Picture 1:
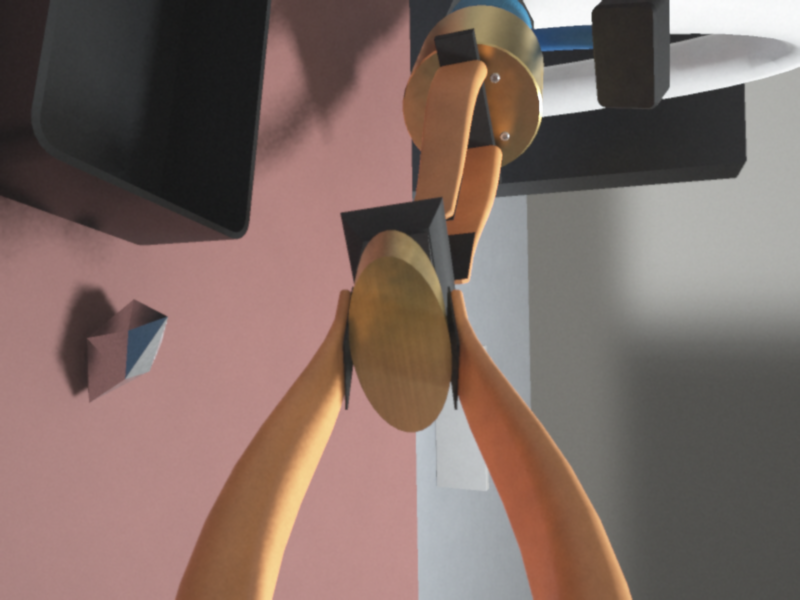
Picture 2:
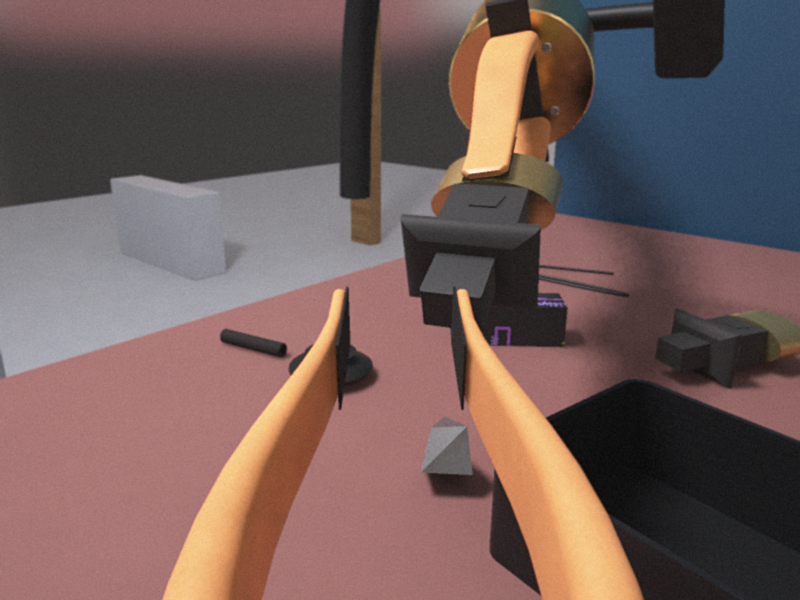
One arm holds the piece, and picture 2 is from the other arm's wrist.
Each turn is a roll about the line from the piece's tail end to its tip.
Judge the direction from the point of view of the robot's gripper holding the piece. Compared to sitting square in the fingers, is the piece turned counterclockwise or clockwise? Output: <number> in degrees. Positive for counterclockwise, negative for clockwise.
9
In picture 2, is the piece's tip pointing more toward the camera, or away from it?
Toward
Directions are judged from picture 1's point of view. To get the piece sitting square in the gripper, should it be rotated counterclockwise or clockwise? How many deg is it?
Clockwise, 9°
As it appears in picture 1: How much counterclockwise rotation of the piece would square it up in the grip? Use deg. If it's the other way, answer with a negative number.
-9
